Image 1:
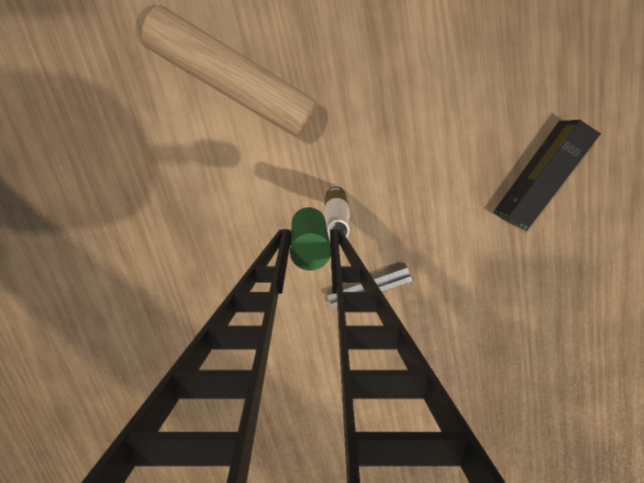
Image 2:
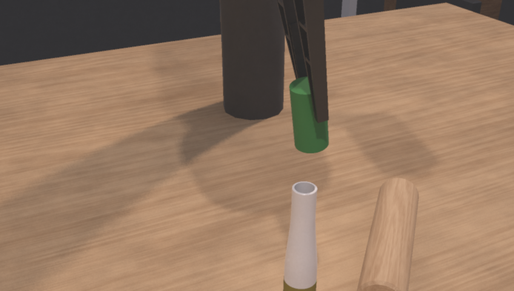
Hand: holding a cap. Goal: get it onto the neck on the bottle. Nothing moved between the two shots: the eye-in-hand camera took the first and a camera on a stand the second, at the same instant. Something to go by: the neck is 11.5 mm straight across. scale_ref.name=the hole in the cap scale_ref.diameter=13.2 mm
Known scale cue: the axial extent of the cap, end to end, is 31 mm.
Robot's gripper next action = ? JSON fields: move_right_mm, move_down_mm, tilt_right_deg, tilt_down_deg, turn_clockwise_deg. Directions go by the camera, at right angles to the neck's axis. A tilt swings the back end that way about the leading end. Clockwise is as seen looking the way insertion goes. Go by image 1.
{"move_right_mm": 14.1, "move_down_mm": 7.2, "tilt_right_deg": -5, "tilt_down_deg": -8, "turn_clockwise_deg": 0}
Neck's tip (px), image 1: [338, 230]
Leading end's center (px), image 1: [308, 223]
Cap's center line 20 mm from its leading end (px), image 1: [309, 240]
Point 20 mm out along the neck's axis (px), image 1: [338, 241]
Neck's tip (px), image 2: [304, 187]
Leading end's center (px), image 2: [311, 143]
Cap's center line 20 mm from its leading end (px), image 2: [309, 107]
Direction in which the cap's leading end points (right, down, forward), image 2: [0.11, 0.82, 0.56]
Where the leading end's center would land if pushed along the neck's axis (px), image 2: [310, 170]
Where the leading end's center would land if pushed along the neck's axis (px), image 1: [310, 216]
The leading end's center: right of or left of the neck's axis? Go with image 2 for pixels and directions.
Right
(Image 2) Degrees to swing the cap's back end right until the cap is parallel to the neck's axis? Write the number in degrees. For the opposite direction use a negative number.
6.0
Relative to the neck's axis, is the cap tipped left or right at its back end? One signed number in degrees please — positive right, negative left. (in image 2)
-6.0
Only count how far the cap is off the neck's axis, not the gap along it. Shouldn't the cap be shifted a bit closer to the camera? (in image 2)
Yes
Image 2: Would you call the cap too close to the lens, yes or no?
No
